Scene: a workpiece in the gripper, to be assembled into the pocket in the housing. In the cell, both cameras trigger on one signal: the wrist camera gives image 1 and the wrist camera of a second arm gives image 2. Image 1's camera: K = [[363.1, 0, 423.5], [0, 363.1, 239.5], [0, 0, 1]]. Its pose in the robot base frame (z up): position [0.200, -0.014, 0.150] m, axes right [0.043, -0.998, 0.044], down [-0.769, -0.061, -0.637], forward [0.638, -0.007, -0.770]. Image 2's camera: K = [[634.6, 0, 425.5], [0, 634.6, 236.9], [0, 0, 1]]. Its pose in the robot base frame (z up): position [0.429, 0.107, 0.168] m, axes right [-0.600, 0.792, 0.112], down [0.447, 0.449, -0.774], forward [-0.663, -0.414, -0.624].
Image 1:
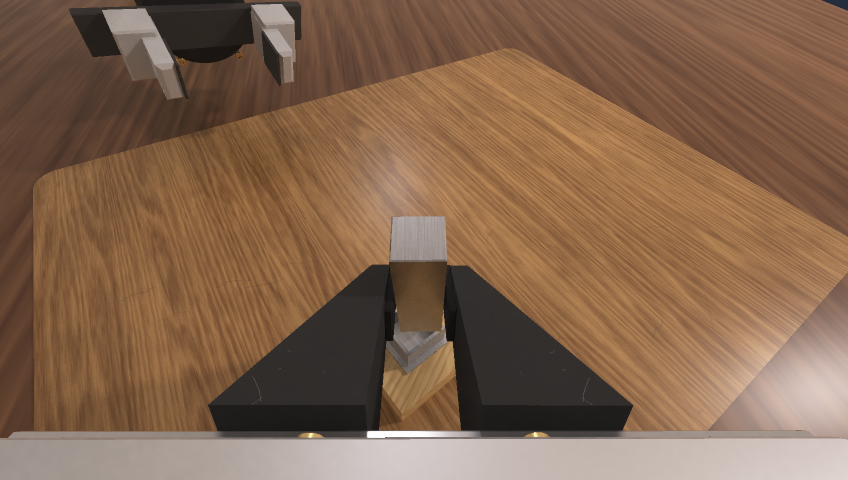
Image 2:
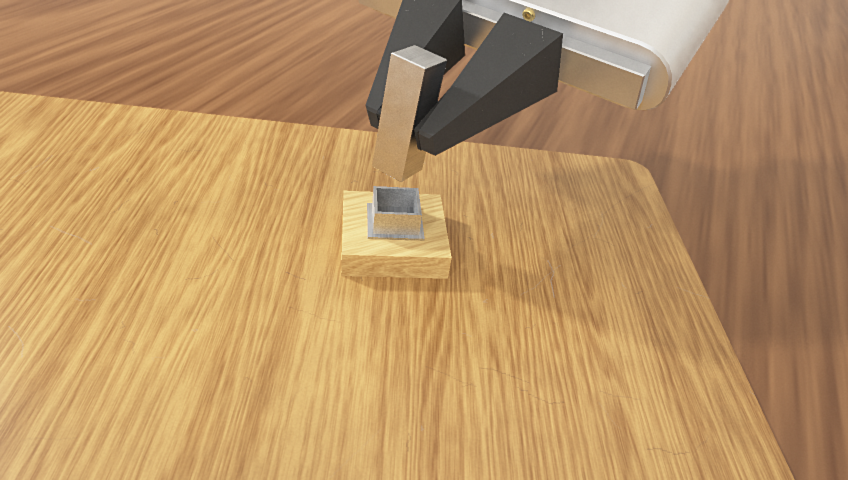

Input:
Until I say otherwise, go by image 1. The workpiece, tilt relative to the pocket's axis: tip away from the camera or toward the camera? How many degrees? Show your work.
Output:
If it were straight, the workpiece would be seen about 28° from end-on
It's seen about 24° from end-on
Its upper end leans 28 - 24 = 4° toward the camera, so its tip points away from the camera
So: away, 4 degrees

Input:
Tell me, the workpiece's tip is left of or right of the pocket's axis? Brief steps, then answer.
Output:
Tip at (420, 312), pocket at (412, 323)
Gap along the axis ≈ 12.6 mm
Pushed straight in, it lands at (419, 328)
Its miss has a component of 7.6 px right
Scale that way ≈ 2.62 px/mm
Offset = 7.6 / 2.62 = 2.9 mm
So: right

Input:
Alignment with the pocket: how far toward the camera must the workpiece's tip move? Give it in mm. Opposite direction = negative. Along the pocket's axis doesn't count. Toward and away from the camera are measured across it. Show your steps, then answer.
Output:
Image 1: tip at (420, 312), pocket at (412, 323)
Image 2: tip at (397, 168), pocket at (397, 200)
Let g be the gap along the axis, d the offset away from image 1's camera, and s the offset to the right in image 1
s ≈ 2.9 mm
In image 1 it looks 3.9 mm out along the axis: 0.45 g + 0.89 d - 0.02 s = 3.9
In image 2 it looks 12.1 mm out along the axis: 0.81 g - 0.47 d + 0.34 s = 12.1
Solving: g = 12.6 mm, d = -1.9 mm
So: -1.9

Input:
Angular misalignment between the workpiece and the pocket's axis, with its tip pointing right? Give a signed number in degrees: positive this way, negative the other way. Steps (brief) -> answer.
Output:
Tip at (420, 312)
30 mm back along its center line: (419, 269)
If it were straight, that would be at (424, 262)
The difference has a component of 5.1 px left
At about 3.47 px/mm, that's 5.1 / 3.47 = 1.5 mm
Its upper end leans asin(1.5 / 30) = 3° that way, so its tip points right
So: 3
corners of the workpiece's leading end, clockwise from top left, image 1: (401, 295), (440, 294), (441, 331), (400, 332)
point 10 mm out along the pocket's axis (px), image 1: (412, 311)
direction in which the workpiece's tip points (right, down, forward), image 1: [0.01, 0.58, 0.82]
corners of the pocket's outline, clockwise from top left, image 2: (376, 188), (415, 189), (418, 213), (377, 211)
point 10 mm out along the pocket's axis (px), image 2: (399, 179)
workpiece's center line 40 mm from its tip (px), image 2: (416, 71)
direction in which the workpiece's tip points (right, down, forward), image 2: [-0.20, 0.78, 0.59]
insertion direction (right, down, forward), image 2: [-0.11, 0.77, 0.62]
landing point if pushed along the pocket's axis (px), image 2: (394, 195)
